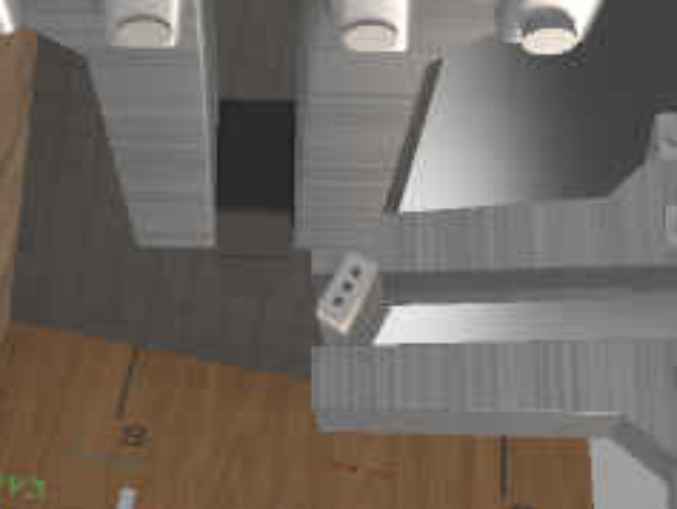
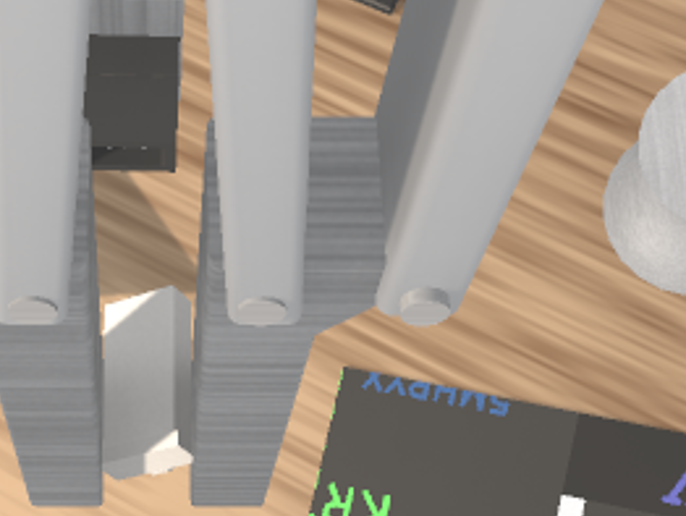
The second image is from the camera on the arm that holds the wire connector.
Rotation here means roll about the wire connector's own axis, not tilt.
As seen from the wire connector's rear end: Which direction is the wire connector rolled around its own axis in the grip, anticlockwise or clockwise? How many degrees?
31° anticlockwise
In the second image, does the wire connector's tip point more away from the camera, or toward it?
away
